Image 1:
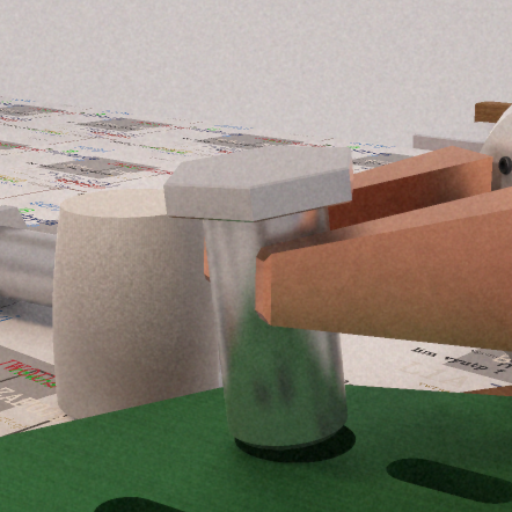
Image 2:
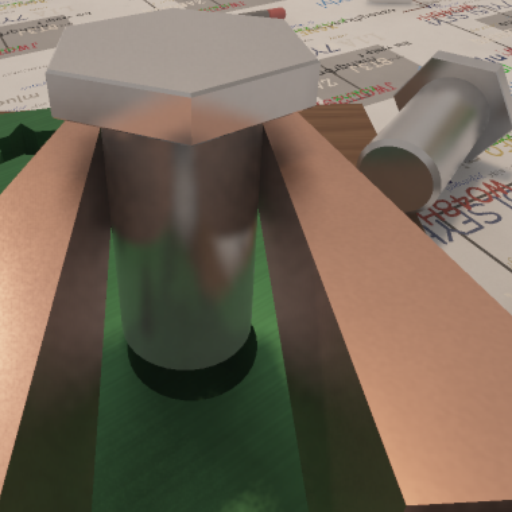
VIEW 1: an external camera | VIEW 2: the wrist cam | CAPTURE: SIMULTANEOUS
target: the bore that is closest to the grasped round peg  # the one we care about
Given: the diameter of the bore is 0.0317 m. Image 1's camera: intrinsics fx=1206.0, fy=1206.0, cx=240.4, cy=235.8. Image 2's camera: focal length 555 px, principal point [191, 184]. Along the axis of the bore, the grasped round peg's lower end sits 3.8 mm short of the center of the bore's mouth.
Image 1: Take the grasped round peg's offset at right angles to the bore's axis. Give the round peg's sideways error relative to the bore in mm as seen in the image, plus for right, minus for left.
-2 mm
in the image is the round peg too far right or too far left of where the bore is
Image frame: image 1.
too far left
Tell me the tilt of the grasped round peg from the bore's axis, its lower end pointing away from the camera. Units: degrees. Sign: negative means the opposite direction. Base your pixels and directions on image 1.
+1
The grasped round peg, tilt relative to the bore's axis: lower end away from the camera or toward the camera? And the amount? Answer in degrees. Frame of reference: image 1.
1° away
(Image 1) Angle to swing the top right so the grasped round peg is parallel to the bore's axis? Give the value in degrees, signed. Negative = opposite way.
+6
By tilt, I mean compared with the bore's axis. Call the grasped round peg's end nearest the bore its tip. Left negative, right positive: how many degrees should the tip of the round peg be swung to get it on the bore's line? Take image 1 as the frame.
-6°
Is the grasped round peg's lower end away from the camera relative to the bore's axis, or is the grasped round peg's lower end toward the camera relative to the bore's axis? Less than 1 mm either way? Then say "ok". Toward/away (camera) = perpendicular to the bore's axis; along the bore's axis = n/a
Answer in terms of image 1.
toward
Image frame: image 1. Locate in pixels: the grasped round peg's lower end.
[288, 427]
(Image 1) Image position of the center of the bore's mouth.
[295, 438]
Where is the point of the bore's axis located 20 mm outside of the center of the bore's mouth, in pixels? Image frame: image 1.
[294, 365]
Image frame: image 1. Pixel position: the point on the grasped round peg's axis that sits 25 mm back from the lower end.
[278, 336]
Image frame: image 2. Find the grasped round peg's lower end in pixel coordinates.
[186, 324]
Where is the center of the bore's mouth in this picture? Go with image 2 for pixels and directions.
[192, 341]
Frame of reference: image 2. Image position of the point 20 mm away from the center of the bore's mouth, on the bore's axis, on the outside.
[189, 284]
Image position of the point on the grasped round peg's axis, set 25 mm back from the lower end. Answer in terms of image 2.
[184, 241]
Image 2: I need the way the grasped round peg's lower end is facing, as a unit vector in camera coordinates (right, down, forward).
[0.01, 0.86, 0.52]
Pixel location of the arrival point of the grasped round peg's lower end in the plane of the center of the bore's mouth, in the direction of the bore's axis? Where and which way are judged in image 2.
[187, 334]
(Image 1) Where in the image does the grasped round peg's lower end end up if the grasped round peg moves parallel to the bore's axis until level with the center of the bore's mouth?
[288, 440]
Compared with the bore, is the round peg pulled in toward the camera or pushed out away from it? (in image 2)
Pushed out
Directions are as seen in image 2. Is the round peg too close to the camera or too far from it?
Too far
